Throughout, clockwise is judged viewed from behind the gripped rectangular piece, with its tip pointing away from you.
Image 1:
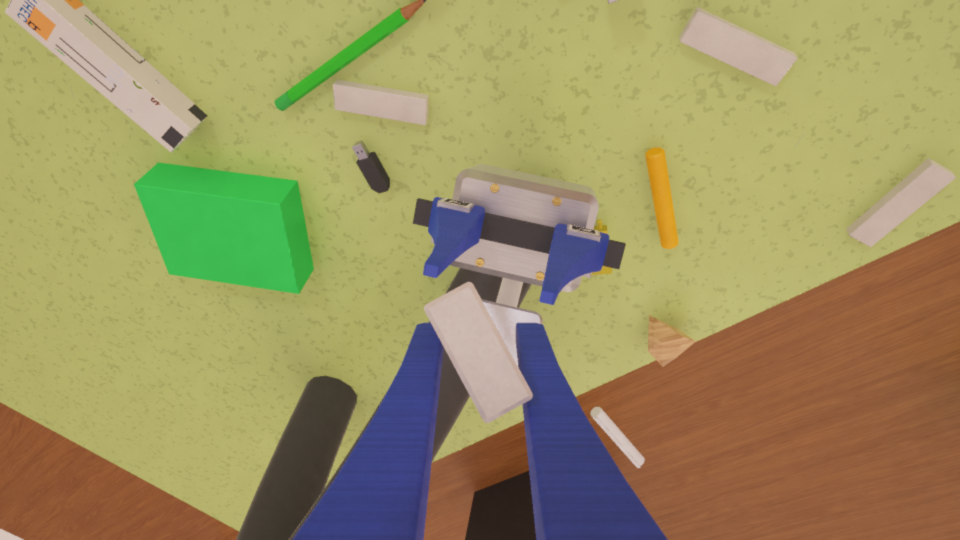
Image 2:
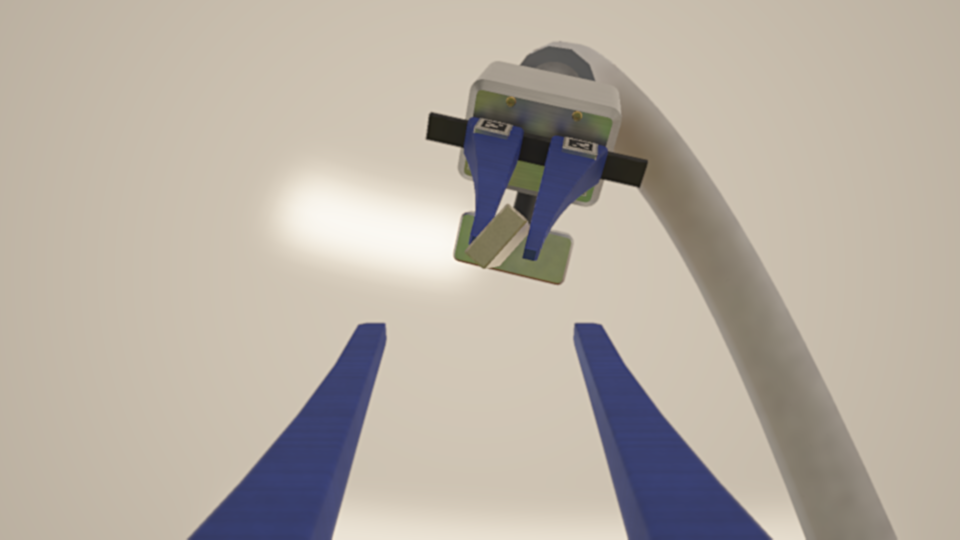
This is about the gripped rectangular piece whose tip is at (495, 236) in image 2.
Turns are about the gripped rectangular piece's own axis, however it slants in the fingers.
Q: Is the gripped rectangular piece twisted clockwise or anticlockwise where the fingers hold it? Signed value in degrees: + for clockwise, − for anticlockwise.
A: -28.5
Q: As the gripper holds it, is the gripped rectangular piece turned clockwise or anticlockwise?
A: anticlockwise
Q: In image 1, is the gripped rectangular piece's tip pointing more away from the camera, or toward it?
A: away
